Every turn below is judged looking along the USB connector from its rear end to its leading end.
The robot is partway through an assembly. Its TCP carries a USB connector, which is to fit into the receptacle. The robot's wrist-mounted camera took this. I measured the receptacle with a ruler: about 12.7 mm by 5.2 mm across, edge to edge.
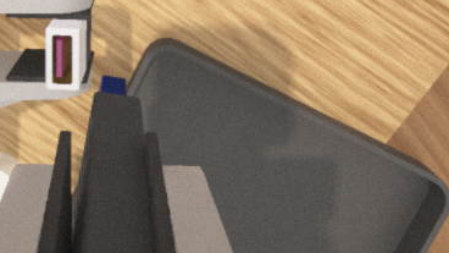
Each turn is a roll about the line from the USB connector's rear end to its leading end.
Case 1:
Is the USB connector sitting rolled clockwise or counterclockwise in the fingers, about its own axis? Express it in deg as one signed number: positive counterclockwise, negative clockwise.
-9
